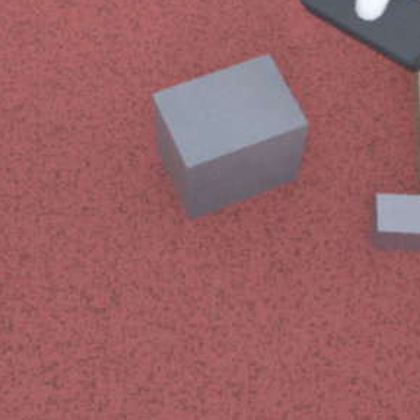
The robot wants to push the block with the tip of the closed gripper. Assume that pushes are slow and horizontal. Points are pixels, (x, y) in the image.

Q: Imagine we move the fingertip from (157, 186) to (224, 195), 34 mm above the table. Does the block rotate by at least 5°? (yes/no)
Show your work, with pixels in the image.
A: In the image, it goes mostly right.
The center of mass is at (228, 138). Projected to the push's height, it's at (227, 142).
The push's line passes below the center of mass.
Pushing right, below the center of mass, turns it counterclockwise.
Answer: yes
